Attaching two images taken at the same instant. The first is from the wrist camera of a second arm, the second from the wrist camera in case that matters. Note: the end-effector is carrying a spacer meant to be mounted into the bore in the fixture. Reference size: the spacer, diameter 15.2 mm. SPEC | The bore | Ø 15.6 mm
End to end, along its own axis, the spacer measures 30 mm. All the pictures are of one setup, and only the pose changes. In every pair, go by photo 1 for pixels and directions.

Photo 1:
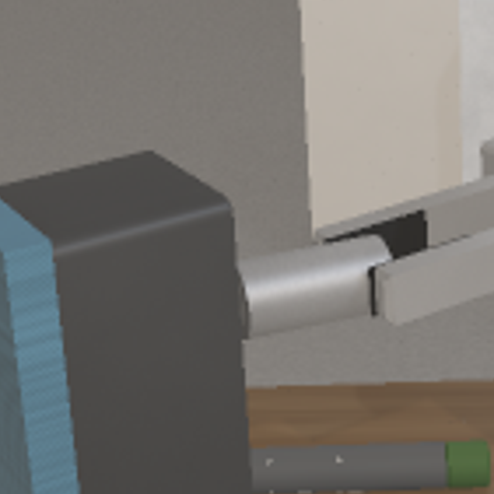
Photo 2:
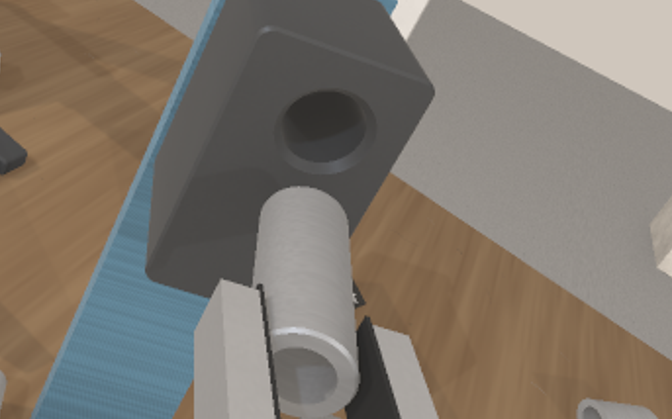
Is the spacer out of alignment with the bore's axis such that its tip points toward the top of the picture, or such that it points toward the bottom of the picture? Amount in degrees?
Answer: 5° up
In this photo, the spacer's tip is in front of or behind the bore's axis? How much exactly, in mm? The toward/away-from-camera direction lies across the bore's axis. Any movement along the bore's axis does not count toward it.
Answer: 6.1 mm behind
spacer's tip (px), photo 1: (237, 301)
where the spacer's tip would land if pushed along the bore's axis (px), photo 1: (194, 313)
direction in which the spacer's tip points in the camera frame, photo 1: [-0.93, 0.15, -0.33]

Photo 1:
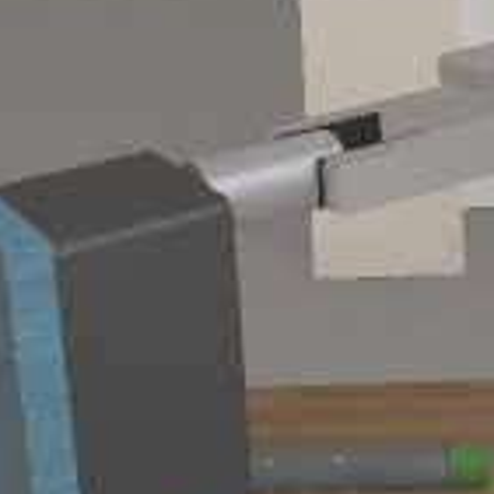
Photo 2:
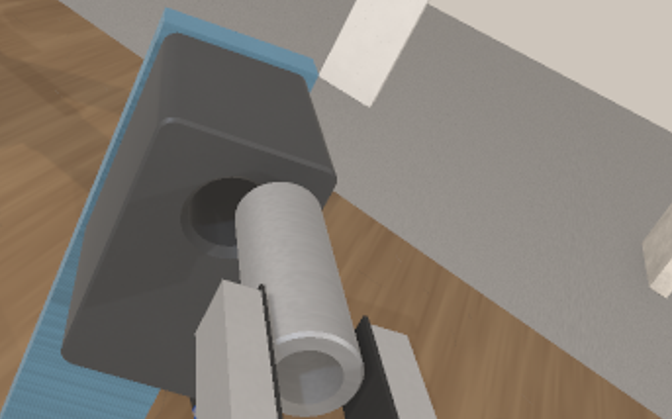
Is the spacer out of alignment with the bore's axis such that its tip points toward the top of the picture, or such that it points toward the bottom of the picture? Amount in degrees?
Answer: 0°
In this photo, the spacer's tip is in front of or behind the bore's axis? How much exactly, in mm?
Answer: 2.7 mm behind
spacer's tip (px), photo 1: (195, 200)
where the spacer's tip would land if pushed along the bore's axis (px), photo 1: (173, 206)
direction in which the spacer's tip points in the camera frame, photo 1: [-0.85, 0.21, -0.48]
